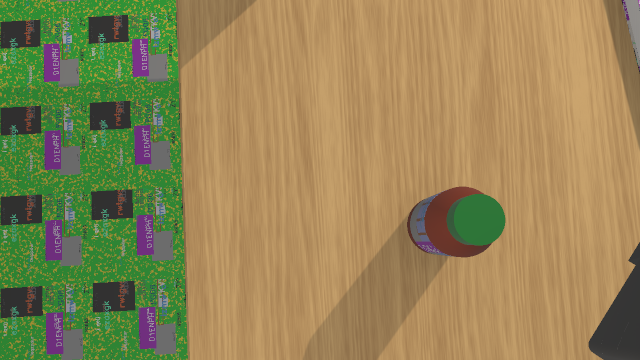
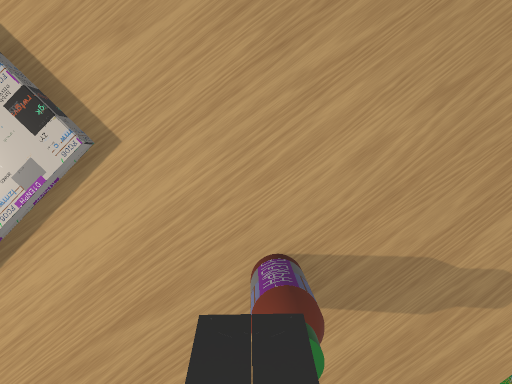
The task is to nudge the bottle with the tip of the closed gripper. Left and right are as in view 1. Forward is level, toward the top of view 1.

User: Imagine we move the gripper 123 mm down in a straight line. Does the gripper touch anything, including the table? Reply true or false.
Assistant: false
